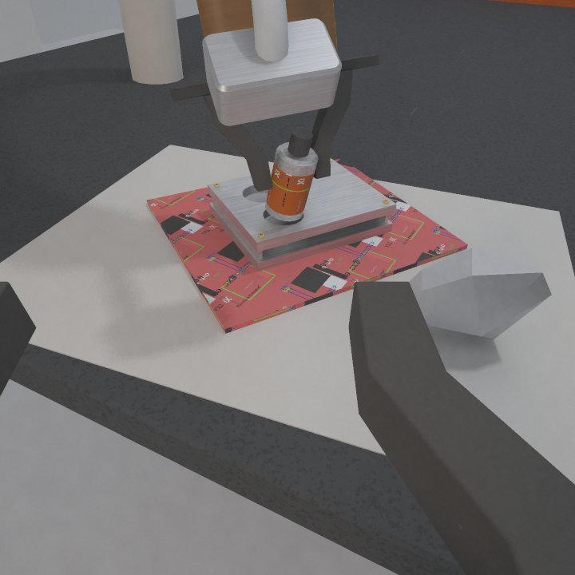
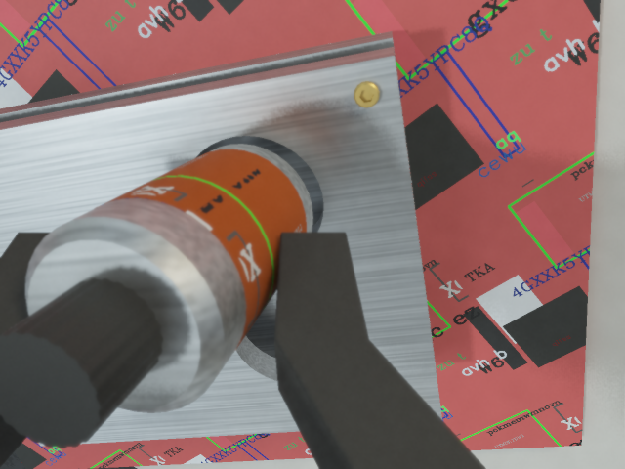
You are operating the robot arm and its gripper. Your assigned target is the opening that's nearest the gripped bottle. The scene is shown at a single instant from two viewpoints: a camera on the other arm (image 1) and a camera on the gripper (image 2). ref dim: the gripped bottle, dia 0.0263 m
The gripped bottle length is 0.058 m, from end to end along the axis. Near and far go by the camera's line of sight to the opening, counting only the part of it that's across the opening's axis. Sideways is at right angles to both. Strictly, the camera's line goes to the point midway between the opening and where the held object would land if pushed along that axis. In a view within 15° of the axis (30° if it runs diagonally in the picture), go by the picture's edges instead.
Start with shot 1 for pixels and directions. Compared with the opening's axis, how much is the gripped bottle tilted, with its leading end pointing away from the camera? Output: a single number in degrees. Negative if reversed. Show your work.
Leading end at (283, 211)
50 mm back along its center line: (299, 145)
If it were straight, that would be at (285, 140)
The difference has a component of 3.5 px closer to the camera
At about 0.64 px/mm, that's 3.5 / 0.64 = 5.5 mm
Its back end leans asin(5.5 / 50) = 6° that way, so its leading end points farther from the camera
Answer: 6

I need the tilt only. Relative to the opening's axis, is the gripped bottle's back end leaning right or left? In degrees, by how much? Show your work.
Leading end at (283, 211)
50 mm back along its center line: (299, 145)
If it were straight, that would be at (285, 140)
The difference has a component of 14.5 px right
At about 1.64 px/mm, that's 14.5 / 1.64 = 8.8 mm
Its back end leans asin(8.8 / 50) = 10° that way, so its leading end points left
Answer: Right, 10°

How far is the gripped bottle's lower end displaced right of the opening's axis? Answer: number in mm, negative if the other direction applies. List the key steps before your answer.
Leading end at (283, 211), opening at (283, 214)
Gap along the axis ≈ 2.5 mm
Pushed straight in, it lands at (283, 214)
Its miss has a component of 0.2 px right
Scale that way ≈ 1.45 px/mm
Offset = 0.2 / 1.45 = 0.1 mm
Answer: 0.1

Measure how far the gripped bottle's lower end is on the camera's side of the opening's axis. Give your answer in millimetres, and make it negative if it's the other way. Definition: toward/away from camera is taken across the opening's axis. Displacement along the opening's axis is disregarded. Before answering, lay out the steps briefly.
Shot 1: leading end at (283, 211), opening at (283, 214)
Shot 2: leading end at (249, 209), opening at (252, 204)
Let g be the gap along the axis, d the offset away from shot 1's camera, and s the offset to the right in shot 1
s ≈ 0.1 mm
In shot 1 it looks 2.1 mm out along the axis: 0.86 g + 0.51 d = 2.1
In shot 2 it looks 1.2 mm out along the axis: 0.49 g + 0.86 d + 0.12 s = 1.2
Solving: g = 2.5 mm, d = 0.0 mm
Answer: 0.0
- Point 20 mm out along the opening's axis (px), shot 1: (283, 188)
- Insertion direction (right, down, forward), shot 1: [-0.03, 0.78, 0.63]
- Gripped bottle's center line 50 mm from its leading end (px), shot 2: (91, 347)
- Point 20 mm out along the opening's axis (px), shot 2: (228, 258)
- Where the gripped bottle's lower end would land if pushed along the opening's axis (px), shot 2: (252, 203)
